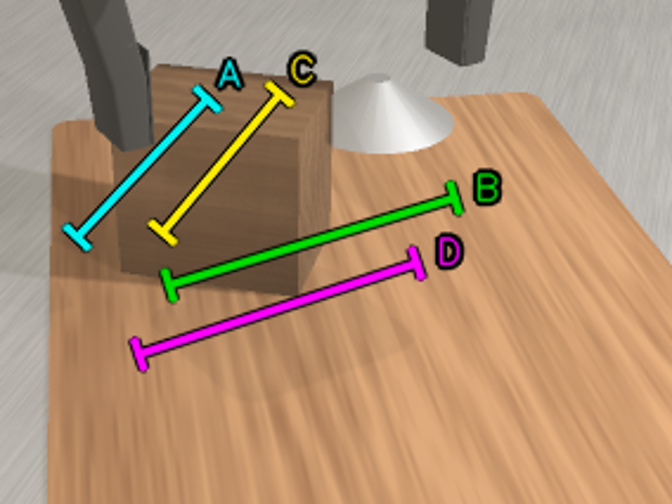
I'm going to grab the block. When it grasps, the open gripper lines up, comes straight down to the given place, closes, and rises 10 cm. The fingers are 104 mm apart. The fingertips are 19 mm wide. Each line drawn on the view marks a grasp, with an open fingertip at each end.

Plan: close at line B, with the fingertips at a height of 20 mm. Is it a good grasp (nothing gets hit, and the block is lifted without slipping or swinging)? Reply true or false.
false
